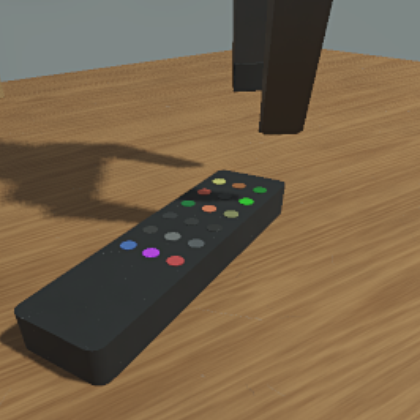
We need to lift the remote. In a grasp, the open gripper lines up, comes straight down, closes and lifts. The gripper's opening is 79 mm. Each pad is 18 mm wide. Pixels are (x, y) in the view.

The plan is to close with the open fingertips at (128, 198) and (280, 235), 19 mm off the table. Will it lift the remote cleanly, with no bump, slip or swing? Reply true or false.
false
